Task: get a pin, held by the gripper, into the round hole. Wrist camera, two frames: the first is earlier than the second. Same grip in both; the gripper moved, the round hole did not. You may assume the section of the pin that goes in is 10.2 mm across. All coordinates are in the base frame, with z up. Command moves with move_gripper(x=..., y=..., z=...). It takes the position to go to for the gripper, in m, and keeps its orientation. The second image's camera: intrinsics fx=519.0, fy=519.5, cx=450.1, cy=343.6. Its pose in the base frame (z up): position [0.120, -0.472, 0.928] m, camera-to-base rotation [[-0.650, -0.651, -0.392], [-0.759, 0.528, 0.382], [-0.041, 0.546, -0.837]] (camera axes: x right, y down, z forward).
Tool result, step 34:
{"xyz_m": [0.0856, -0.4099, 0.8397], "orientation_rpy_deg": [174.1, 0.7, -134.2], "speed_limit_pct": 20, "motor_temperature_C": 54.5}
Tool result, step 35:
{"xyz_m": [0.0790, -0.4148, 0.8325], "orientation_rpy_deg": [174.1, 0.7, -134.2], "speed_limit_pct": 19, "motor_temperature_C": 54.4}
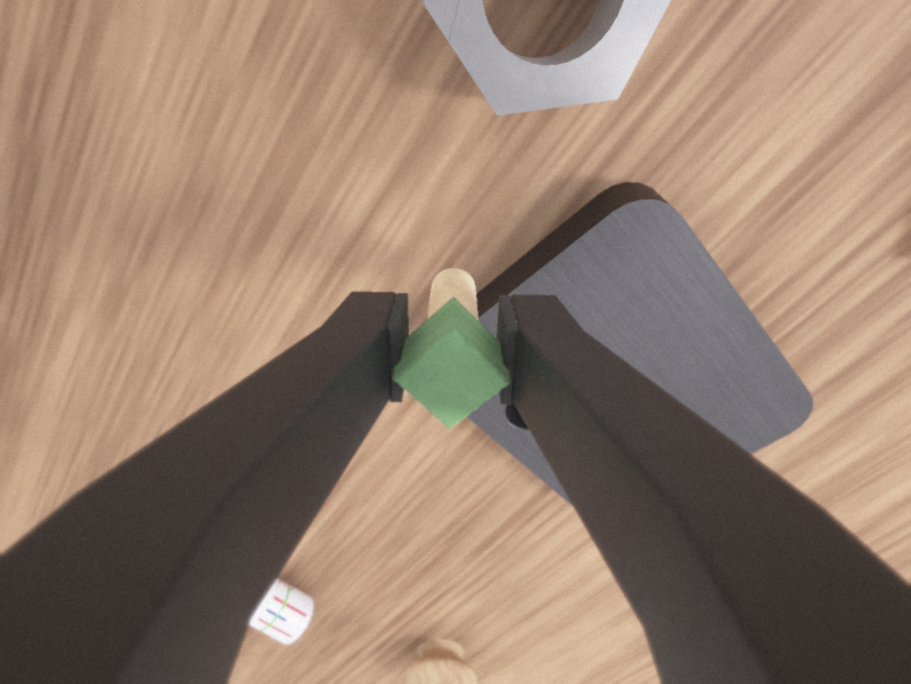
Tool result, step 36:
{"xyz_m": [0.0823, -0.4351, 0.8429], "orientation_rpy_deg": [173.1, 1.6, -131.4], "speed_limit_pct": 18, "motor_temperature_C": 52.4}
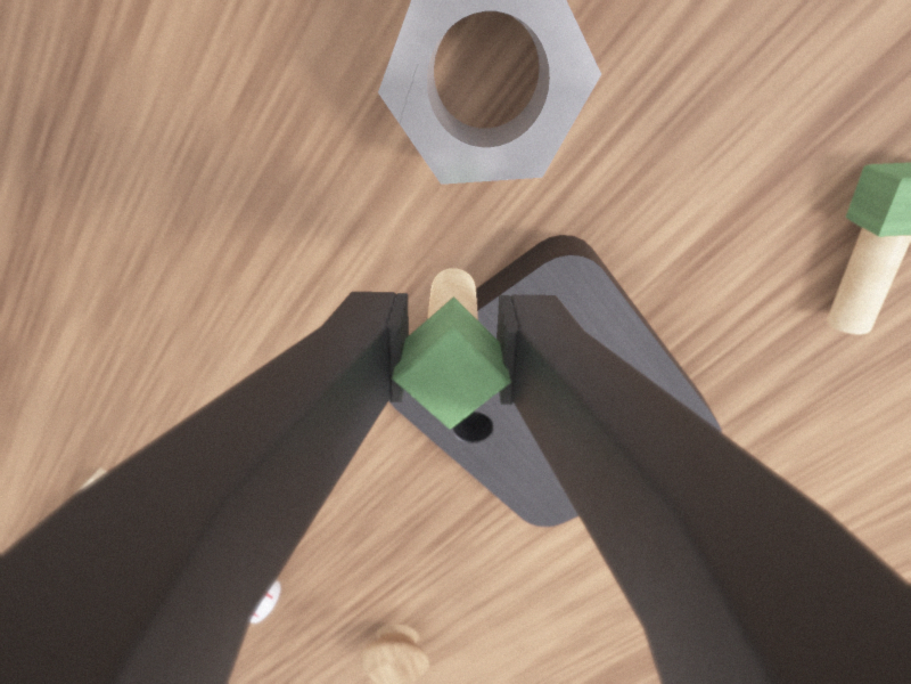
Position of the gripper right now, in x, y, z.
[0.0823, -0.4351, 0.8429]
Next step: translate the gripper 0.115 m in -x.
move_gripper(x=-0.0327, y=-0.4351, z=0.8429)
